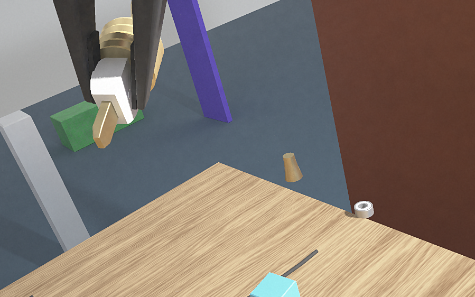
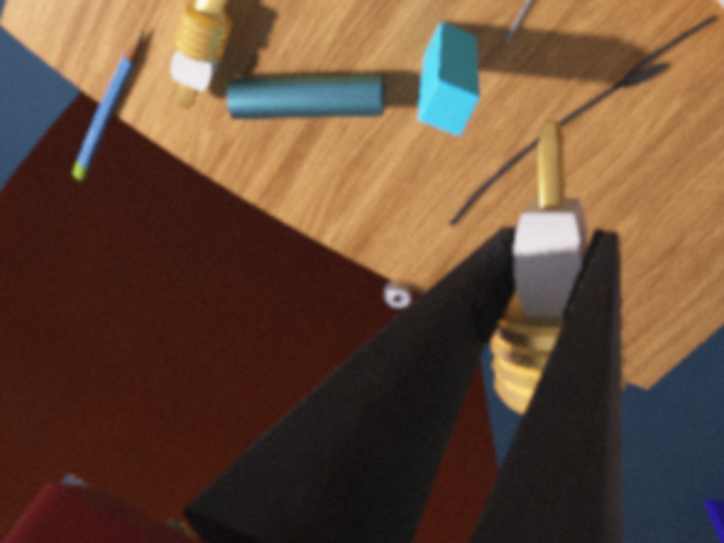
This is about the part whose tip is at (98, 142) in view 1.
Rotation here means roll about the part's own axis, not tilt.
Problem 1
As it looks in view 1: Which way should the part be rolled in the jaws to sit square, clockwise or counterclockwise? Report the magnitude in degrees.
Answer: 10° clockwise
